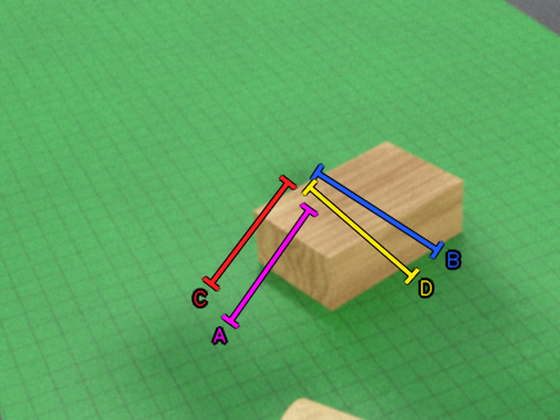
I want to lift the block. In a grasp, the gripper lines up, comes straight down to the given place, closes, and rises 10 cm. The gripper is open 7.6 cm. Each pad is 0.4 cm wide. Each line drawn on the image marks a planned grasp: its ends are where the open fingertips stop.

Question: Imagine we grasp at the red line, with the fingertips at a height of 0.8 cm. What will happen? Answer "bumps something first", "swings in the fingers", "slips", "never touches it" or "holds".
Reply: never touches it
